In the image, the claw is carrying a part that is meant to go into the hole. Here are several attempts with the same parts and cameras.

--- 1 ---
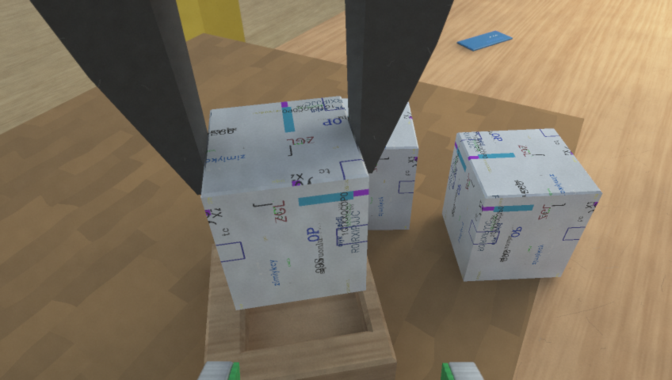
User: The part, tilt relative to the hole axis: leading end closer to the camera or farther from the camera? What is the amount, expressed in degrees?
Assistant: 0 degrees
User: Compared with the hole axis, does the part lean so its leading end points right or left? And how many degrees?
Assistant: 0 degrees
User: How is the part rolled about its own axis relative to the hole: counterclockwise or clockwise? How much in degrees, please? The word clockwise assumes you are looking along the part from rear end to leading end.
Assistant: 0 degrees
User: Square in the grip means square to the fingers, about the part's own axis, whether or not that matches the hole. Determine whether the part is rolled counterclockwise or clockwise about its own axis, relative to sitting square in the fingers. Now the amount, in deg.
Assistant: 0 degrees
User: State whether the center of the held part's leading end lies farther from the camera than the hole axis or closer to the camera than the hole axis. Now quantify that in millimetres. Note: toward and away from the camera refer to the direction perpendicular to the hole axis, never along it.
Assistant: 0 mm
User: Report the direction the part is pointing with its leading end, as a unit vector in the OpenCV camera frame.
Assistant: [0.03, 0.75, 0.66]
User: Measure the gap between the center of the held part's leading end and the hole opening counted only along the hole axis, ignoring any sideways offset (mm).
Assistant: 25 mm

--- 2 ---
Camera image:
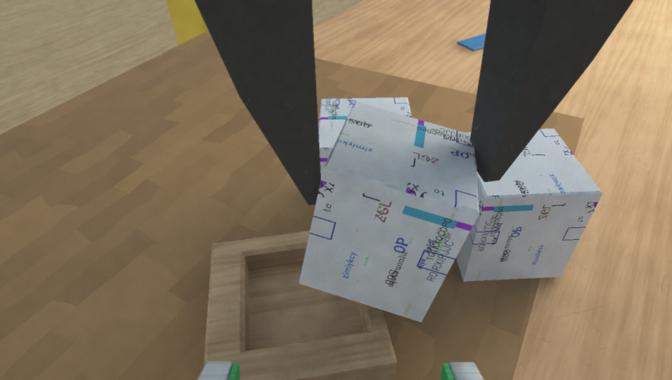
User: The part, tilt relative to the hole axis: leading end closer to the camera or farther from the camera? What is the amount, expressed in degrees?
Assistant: closer, 2 degrees
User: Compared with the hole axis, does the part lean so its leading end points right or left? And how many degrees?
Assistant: left, 13 degrees
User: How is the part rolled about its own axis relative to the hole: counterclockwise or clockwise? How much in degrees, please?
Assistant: clockwise, 23 degrees
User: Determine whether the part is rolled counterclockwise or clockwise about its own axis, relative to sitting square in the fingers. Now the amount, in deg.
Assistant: clockwise, 23 degrees
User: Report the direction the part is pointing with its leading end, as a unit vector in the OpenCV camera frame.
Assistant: [-0.19, 0.77, 0.61]
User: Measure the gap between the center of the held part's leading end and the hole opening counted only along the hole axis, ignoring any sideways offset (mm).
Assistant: 19 mm
